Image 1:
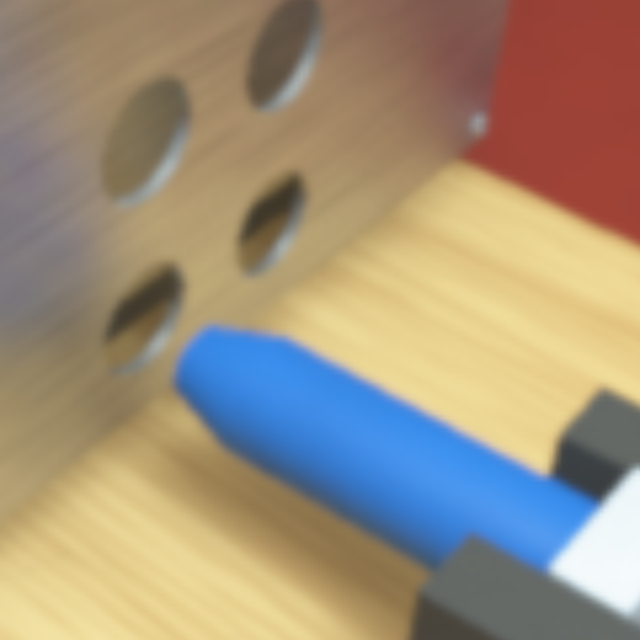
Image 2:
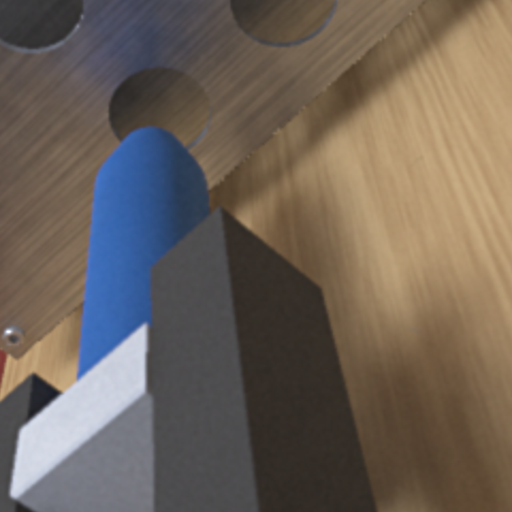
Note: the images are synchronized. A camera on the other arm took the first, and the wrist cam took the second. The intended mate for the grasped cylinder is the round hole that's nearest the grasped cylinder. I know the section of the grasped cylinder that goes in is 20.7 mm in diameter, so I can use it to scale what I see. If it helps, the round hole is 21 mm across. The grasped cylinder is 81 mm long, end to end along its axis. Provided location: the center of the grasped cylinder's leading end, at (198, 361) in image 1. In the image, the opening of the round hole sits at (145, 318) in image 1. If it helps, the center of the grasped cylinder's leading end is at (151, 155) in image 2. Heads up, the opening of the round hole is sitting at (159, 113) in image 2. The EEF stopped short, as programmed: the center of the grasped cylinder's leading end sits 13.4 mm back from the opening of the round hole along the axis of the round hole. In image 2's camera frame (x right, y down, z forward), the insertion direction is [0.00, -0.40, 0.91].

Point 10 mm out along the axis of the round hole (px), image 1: (191, 344)
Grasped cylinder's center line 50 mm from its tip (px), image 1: (460, 508)
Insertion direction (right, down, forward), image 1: [-0.78, -0.44, 0.45]
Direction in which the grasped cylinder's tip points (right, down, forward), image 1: [-0.78, -0.44, 0.45]
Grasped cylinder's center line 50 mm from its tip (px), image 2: (150, 327)
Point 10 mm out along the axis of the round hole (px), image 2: (159, 138)
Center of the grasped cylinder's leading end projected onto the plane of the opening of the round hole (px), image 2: (151, 121)
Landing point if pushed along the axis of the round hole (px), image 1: (135, 325)
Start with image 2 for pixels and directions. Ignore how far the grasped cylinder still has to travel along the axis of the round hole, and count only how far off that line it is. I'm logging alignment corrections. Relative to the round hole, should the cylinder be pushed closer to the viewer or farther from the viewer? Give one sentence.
It should be pushed closer to the viewer.
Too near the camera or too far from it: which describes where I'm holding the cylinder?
Too far from it.
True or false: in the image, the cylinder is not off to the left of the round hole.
False
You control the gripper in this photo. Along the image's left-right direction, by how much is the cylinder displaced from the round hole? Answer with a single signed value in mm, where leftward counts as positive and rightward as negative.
+1.6 mm
